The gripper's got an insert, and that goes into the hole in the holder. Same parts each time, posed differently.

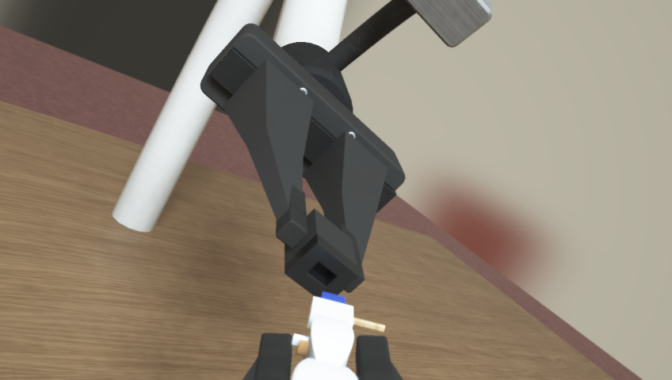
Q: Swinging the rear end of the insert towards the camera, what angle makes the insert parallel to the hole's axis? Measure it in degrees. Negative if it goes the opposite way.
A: -7
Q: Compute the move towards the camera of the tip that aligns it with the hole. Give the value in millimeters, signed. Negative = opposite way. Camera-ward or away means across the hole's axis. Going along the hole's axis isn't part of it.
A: 2.2
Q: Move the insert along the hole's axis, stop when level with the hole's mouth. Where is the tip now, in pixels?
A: (329, 280)
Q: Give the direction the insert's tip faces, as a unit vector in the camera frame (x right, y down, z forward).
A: [0.04, -0.30, 0.95]
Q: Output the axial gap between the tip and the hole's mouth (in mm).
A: 10.7

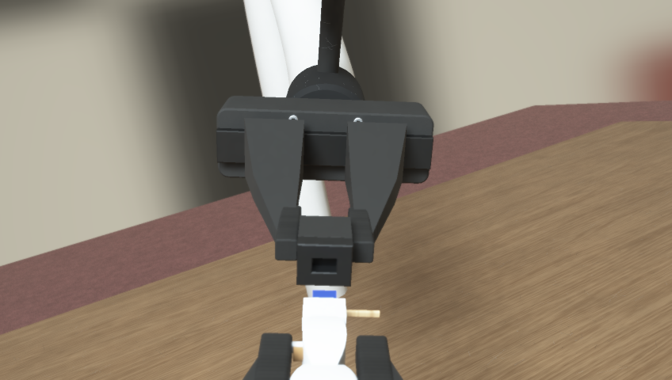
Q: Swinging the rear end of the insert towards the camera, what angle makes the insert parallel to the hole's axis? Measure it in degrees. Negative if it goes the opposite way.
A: 0
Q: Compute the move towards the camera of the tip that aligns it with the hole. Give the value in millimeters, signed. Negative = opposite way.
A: 0.0
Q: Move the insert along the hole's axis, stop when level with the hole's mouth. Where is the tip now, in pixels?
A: (324, 266)
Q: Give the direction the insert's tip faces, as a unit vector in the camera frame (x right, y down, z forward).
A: [-0.02, -0.35, 0.94]
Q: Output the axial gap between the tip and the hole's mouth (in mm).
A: 18.8

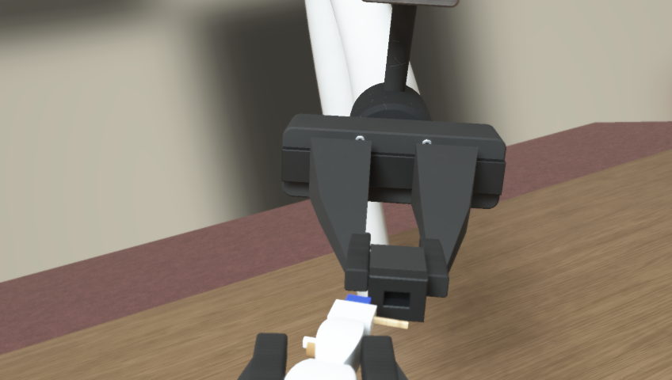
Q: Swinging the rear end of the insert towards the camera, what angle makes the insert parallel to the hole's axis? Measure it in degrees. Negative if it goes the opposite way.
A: -2
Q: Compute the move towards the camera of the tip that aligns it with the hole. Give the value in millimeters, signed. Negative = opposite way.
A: -3.9
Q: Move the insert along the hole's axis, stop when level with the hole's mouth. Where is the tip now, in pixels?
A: (360, 287)
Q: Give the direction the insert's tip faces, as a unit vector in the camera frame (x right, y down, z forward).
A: [0.24, -0.29, 0.93]
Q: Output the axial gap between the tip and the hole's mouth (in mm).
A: 8.4

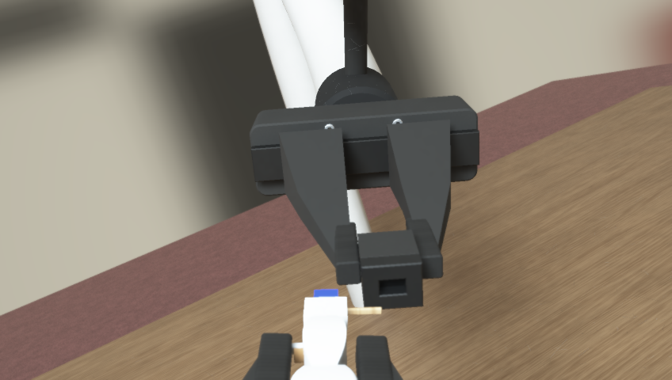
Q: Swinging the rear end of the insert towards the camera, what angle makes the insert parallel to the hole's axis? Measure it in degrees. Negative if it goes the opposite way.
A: 1
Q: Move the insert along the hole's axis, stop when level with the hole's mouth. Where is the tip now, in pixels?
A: (326, 291)
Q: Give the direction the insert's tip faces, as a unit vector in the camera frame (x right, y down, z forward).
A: [0.00, -0.36, 0.93]
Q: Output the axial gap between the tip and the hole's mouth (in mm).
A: 2.0

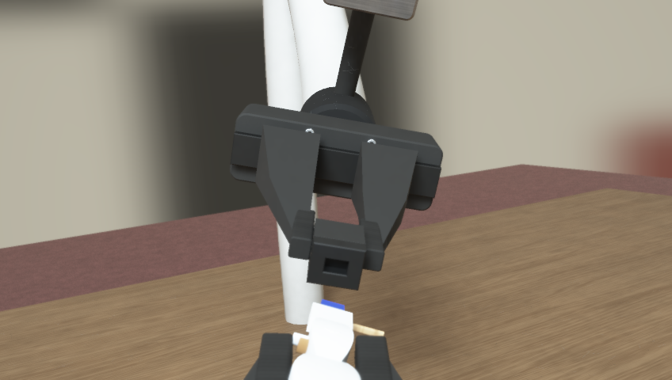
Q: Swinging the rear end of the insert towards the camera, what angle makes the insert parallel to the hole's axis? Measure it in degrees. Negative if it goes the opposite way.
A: -6
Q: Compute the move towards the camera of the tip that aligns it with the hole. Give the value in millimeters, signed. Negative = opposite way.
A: 1.4
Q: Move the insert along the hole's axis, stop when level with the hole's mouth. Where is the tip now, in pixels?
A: (331, 271)
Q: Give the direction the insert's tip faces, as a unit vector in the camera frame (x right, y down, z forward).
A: [0.03, -0.20, 0.98]
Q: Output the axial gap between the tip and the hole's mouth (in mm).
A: 25.7

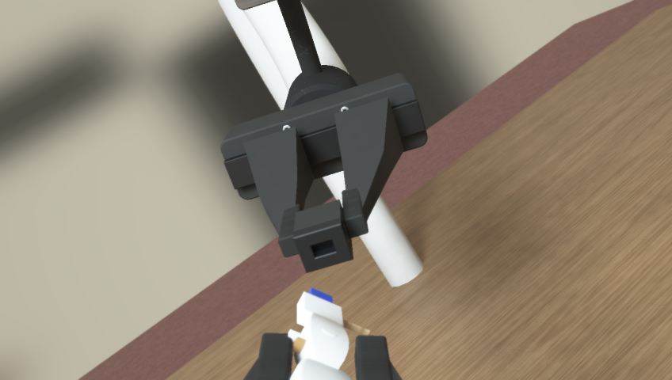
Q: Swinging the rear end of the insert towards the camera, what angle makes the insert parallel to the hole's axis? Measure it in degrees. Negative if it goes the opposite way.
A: -1
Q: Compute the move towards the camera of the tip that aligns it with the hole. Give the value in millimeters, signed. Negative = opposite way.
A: -3.5
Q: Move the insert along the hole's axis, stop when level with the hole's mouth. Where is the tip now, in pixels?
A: (320, 240)
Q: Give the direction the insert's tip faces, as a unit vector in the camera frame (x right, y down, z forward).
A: [-0.05, -0.34, 0.94]
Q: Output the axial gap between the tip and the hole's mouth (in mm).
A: 39.1

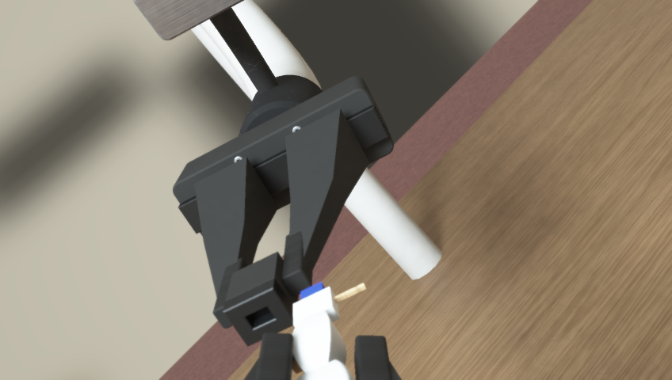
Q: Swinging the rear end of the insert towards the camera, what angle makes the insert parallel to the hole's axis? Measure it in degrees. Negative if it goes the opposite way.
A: 2
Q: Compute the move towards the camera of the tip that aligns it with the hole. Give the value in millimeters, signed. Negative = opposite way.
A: -14.7
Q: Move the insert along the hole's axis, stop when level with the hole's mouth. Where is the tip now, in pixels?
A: (314, 281)
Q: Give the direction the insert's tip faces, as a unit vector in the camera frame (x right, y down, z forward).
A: [-0.08, -0.41, 0.91]
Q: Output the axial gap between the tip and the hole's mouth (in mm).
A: 5.8

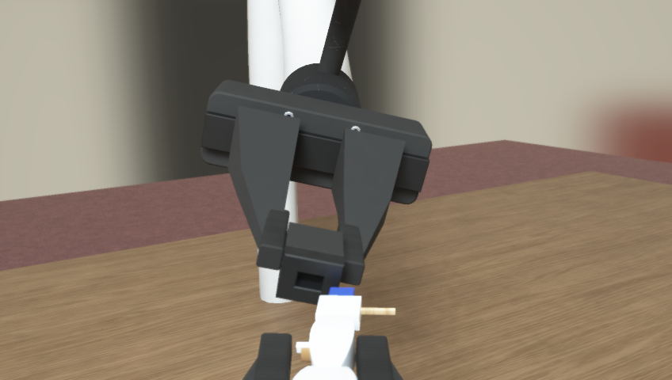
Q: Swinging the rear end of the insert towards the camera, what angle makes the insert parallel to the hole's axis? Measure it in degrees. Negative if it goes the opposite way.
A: 3
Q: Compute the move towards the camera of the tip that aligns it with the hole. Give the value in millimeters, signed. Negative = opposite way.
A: 1.9
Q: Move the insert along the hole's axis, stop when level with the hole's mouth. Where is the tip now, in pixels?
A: (342, 287)
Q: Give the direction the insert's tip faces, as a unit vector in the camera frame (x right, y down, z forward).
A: [0.11, -0.39, 0.91]
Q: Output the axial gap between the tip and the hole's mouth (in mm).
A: 3.3
